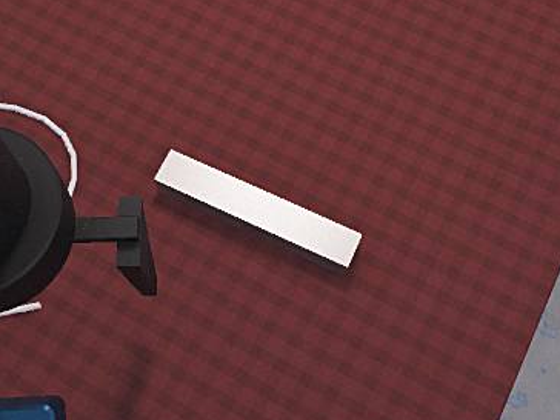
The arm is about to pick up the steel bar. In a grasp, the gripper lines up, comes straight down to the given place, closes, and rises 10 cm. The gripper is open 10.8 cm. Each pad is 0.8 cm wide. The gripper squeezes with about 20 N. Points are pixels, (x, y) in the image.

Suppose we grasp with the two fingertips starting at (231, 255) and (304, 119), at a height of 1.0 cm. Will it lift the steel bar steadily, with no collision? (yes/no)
yes
